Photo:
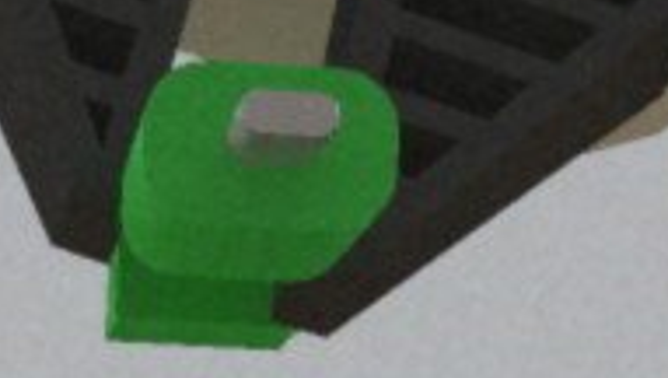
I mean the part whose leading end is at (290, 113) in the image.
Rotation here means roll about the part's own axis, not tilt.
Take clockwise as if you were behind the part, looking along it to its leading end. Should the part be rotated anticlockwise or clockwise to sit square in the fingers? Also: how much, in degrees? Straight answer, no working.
Anticlockwise, 15 degrees
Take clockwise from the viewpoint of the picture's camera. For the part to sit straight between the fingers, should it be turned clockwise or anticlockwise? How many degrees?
Clockwise, 15 degrees
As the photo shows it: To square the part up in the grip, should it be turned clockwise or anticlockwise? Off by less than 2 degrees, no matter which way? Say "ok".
Clockwise
